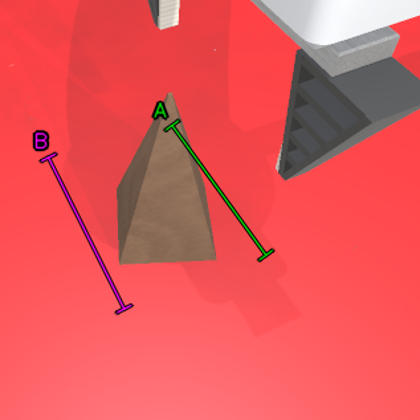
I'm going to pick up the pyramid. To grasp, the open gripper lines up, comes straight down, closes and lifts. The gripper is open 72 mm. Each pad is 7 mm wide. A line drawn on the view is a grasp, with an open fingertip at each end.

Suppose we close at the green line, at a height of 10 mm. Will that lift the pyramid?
No
